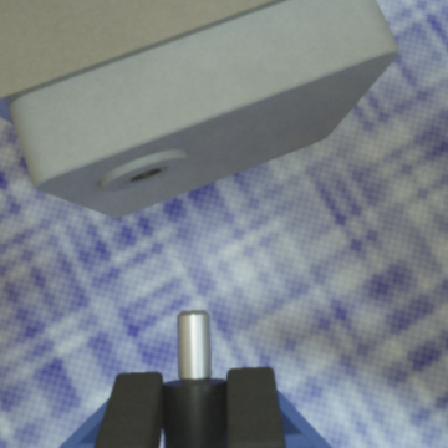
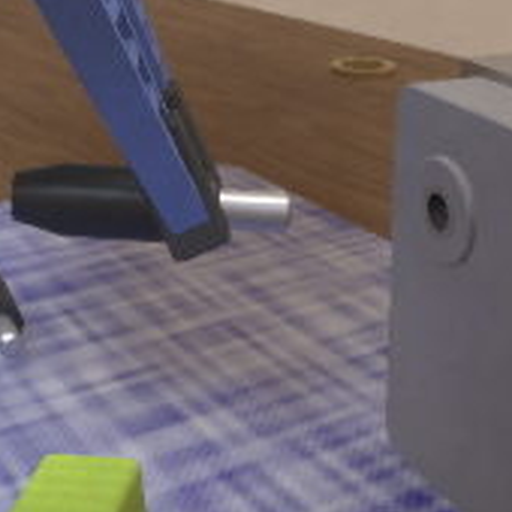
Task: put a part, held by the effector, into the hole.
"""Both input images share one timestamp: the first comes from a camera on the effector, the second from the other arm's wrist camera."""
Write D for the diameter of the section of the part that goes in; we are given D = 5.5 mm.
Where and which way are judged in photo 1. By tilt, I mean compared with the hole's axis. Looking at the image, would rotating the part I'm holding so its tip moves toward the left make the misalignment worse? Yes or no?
No
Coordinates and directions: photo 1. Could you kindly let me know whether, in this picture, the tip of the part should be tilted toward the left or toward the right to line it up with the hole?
The tip should be tilted toward the left.
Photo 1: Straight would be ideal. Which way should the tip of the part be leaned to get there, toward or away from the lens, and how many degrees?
Toward the lens, 3.9°
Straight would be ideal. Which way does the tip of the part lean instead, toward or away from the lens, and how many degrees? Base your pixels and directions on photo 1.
Away from the lens, 3.9°
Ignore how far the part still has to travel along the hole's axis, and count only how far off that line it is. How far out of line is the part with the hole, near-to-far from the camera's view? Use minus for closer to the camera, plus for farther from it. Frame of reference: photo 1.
-3.9 mm
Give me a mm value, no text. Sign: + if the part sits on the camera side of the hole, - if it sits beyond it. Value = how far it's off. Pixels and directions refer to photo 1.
3.9
